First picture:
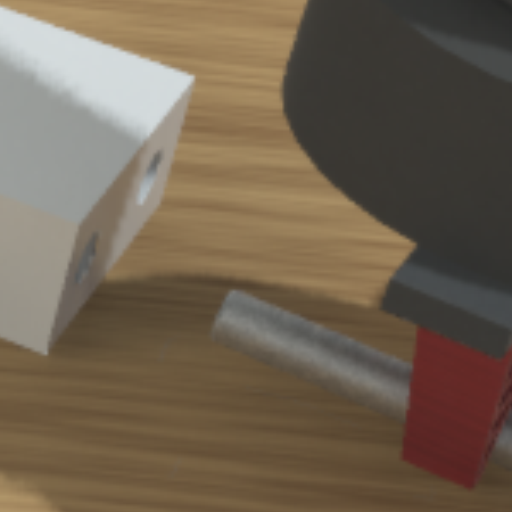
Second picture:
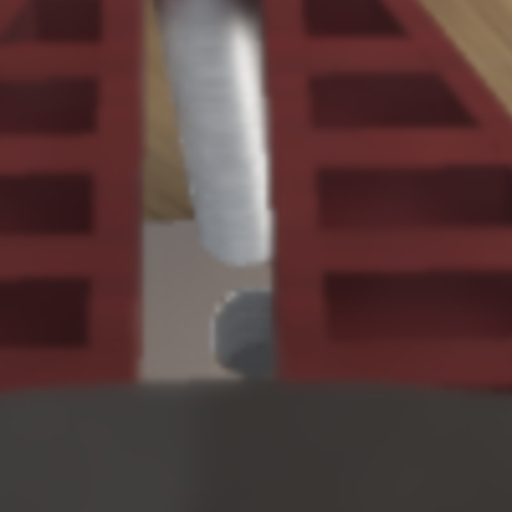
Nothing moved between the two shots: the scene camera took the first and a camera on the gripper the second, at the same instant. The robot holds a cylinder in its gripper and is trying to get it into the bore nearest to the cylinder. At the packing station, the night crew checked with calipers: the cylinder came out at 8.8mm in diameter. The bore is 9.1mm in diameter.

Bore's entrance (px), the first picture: [87, 258]
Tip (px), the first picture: [220, 313]
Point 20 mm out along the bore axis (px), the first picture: [209, 305]
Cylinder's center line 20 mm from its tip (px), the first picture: [345, 367]
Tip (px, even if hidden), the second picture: [243, 225]
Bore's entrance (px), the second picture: [256, 332]
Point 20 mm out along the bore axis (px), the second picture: [248, 242]
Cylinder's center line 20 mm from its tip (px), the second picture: [224, 100]
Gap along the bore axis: 0.0218 m
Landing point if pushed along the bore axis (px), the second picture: [253, 325]
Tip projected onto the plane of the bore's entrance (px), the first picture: [86, 261]

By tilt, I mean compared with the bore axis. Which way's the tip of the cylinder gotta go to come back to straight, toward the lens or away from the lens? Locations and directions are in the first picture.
Away

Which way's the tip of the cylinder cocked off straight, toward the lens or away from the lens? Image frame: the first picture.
Toward

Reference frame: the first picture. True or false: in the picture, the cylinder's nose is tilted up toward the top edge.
True

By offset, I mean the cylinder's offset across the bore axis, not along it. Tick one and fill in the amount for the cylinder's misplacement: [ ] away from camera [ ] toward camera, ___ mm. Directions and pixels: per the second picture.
Away from camera, 0.8 mm
